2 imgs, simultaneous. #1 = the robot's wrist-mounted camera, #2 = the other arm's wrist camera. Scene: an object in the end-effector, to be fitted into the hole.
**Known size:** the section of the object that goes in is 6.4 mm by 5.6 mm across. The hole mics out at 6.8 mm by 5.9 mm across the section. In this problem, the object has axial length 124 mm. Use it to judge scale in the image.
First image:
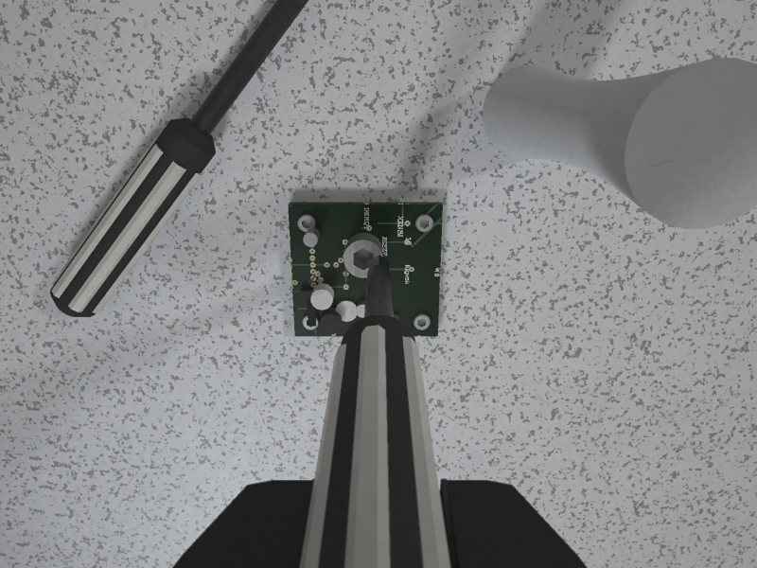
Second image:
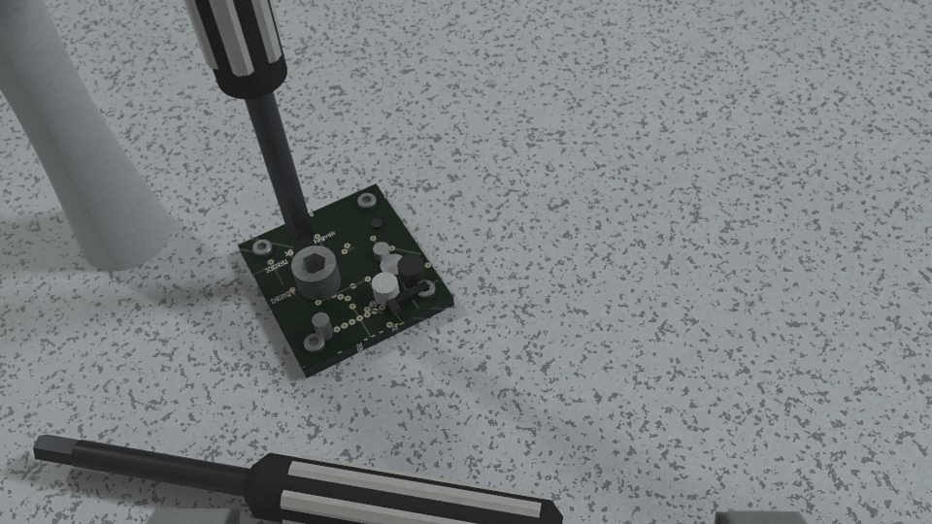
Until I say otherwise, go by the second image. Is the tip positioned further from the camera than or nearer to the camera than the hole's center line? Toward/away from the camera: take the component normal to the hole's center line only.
further
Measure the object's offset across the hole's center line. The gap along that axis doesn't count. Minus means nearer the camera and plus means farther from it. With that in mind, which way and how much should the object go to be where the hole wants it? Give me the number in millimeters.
-4.5 mm
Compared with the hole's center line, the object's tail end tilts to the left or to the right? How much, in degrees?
0 deg
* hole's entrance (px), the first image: (363, 259)
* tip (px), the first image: (378, 265)
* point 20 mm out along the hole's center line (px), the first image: (361, 280)
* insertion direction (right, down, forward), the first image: [0.00, -0.33, 0.94]
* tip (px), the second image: (302, 237)
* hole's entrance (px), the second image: (313, 263)
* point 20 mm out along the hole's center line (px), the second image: (299, 215)
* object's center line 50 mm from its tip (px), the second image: (258, 95)
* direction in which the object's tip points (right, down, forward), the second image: [0.04, 0.59, 0.81]
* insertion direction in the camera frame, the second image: [0.04, 0.59, 0.81]
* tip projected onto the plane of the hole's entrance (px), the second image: (306, 251)
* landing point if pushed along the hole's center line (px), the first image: (379, 259)
